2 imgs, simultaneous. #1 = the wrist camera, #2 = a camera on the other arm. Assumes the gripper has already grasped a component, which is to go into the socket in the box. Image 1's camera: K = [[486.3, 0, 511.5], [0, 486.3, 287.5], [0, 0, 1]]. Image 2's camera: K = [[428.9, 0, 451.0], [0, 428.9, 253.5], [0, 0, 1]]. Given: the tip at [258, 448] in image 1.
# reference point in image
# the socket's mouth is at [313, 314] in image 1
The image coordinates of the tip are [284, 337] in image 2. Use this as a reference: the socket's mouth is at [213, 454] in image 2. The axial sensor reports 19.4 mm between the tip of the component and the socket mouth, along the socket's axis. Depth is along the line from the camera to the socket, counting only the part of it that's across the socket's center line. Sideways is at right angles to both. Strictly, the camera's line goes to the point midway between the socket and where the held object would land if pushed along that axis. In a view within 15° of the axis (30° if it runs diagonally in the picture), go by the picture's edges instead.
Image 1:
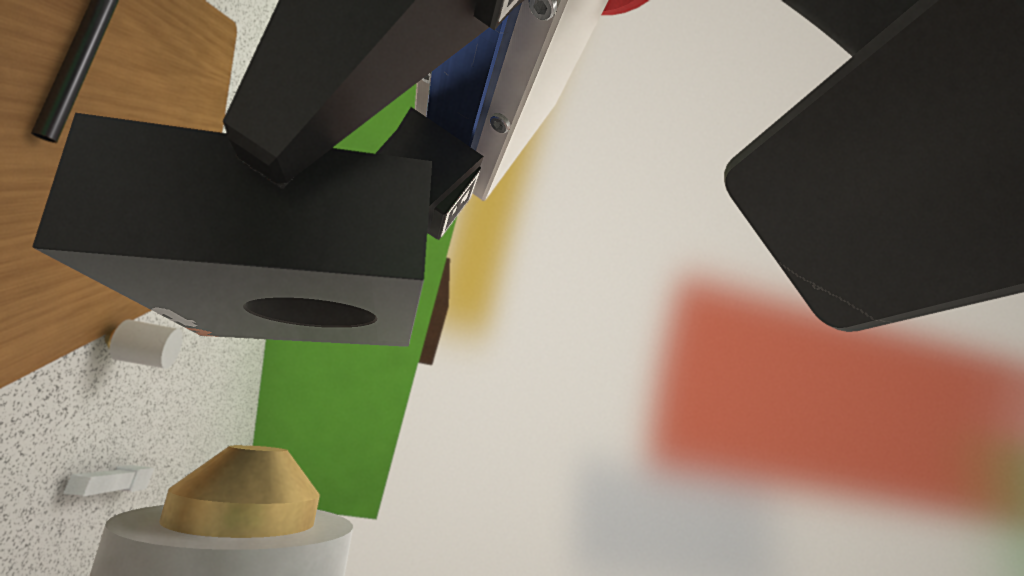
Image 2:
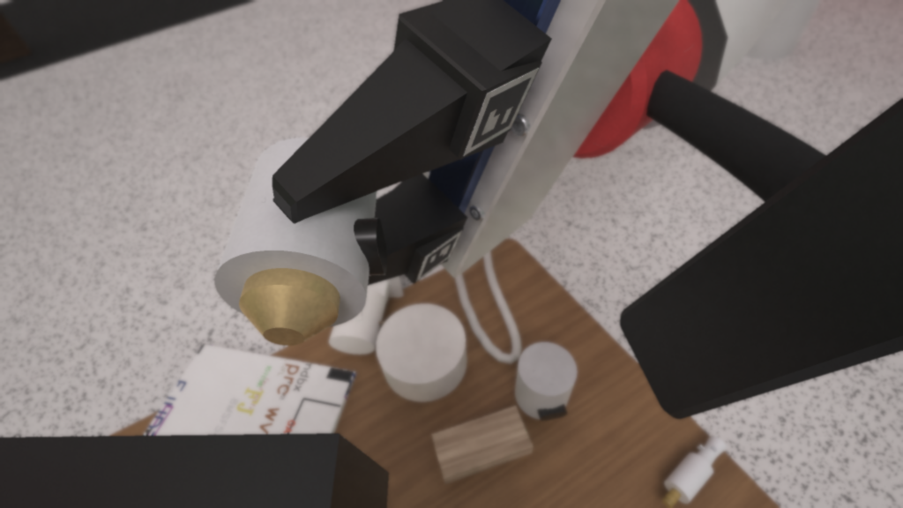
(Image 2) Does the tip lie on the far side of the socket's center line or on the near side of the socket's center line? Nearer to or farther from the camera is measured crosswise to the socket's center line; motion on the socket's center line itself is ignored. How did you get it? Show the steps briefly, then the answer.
Image 2: tip at [284, 337], socket at [213, 454]
Image 1: tip at [258, 448], socket at [313, 314]
Let g be the gap along the axis, d the offset away from image 2's camera, and s the offset to the right in image 2
s ≈ 6.1 mm
In image 2 it looks 19.2 mm out along the axis: 0.99 g - 0.12 d = 19.2
In image 1 it looks -4.4 mm across the axis (right is positive): -0.82 d - 0.58 s = -4.4
Solving: g = 19.5 mm, d = 1.1 mm
Answer: Far side
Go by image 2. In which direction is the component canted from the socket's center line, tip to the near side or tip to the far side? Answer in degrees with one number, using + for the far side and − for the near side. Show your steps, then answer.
Tip at [284, 337]
20 mm back along its center line: [303, 248]
If it were straight, that would be at [304, 243]
The difference has a component of 4.9 px to the far side
At about 2.62 px/mm, that's 4.9 / 2.62 = 1.9 mm
Its back end leans asin(1.9 / 20) = 5° that way, so its tip points to the near side
Answer: -5
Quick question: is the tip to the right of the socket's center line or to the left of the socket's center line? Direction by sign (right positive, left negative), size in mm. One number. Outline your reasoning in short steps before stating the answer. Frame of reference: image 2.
Tip at [284, 337], socket at [213, 454]
Gap along the axis ≈ 19.4 mm
Pushed straight in, it lands at [257, 458]
Its miss has a component of 44.9 px right
Scale that way ≈ 7.33 px/mm
Offset = 44.9 / 7.33 = 6.1 mm
Answer: 6.1
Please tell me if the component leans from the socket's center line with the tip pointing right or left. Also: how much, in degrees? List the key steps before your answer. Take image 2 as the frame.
Tip at [284, 337]
20 mm back along its center line: [303, 248]
If it were straight, that would be at [304, 243]
The difference has a component of 0.8 px right
At about 5.19 px/mm, that's 0.8 / 5.19 = 0.2 mm
Its back end leans asin(0.2 / 20) = 1° that way, so its tip points left
Answer: Left, 1 degree
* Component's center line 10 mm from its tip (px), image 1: [238, 531]
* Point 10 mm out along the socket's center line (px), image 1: [304, 380]
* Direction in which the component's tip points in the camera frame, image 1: [0.10, -0.95, 0.28]
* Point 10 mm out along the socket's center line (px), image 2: [231, 385]
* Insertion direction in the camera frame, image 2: [0.01, 0.84, -0.54]
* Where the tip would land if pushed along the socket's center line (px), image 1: [281, 304]
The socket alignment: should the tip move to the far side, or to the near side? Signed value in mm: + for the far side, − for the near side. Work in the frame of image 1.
4.3
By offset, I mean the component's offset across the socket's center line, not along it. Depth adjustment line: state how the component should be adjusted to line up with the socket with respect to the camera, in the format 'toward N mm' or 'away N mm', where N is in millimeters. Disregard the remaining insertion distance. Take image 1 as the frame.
away 4.3 mm
